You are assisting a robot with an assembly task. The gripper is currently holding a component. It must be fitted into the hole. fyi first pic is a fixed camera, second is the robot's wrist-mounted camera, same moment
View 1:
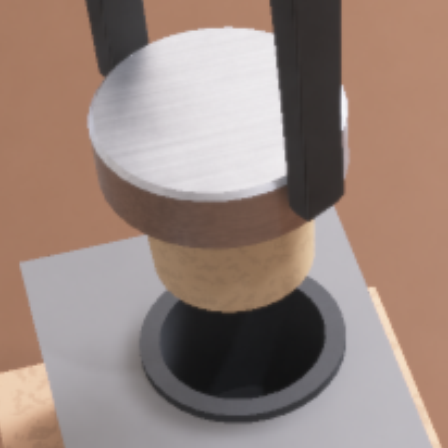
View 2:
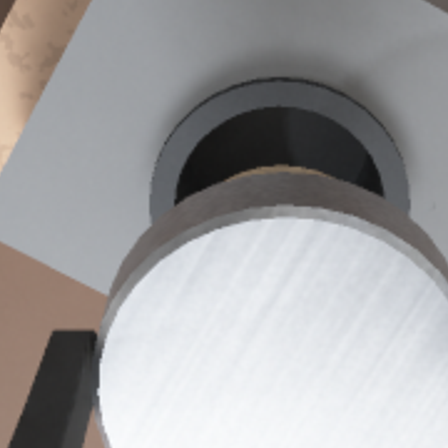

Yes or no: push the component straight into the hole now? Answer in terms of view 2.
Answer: Yes. It's lined up and straight, so push it straight in.
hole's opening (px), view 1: (242, 335)
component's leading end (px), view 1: (234, 252)
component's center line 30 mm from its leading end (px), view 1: (219, 127)
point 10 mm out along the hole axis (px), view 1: (238, 299)
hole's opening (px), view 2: (279, 207)
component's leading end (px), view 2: (281, 267)
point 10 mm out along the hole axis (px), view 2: (280, 231)
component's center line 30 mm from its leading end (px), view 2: (285, 373)
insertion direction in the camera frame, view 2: [0.02, -0.29, 0.96]
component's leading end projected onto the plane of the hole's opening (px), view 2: (279, 209)
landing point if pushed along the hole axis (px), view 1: (243, 334)
